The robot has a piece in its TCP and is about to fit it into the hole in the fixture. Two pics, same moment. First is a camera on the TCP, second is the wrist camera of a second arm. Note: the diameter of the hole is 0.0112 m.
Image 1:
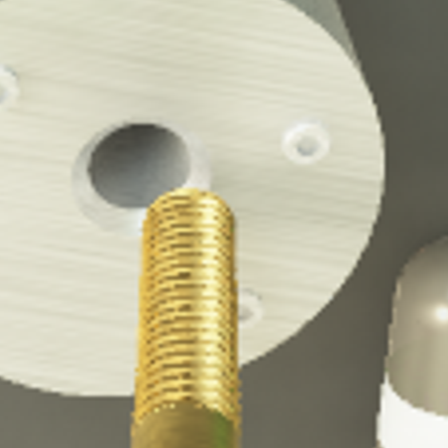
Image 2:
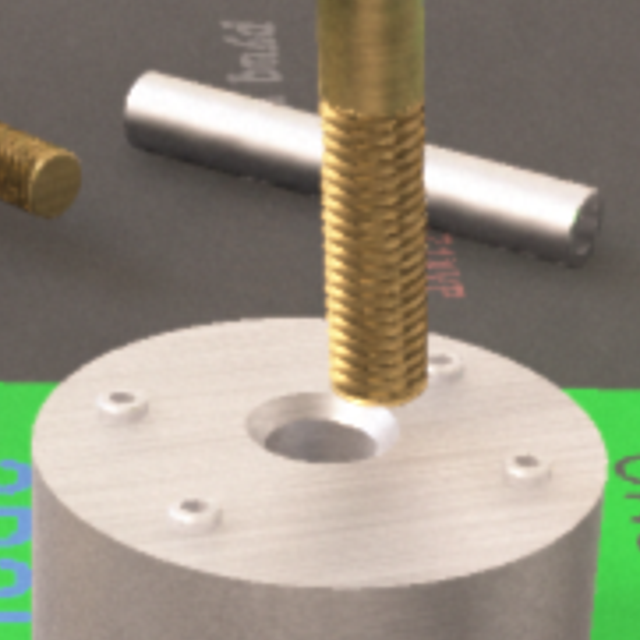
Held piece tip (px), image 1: [188, 222]
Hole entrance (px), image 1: [141, 177]
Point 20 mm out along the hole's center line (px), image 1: [161, 292]
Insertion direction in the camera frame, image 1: [0.00, -0.64, 0.77]
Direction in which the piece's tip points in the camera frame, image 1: [0.12, -0.68, 0.73]
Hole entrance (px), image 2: [322, 427]
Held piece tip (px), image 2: [379, 383]
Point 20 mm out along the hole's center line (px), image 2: [331, 242]
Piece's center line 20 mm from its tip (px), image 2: [374, 206]
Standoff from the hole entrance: 5 mm
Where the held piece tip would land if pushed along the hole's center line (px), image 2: [376, 427]
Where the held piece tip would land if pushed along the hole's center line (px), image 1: [183, 196]

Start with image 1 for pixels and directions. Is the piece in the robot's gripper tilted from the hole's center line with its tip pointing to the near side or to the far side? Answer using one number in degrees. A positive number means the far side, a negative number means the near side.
-1

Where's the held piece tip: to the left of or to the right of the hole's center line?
Right

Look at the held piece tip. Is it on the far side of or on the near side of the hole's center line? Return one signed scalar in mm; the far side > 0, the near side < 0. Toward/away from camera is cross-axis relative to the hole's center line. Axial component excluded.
3

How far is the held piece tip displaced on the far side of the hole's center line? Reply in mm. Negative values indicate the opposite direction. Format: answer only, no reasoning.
3
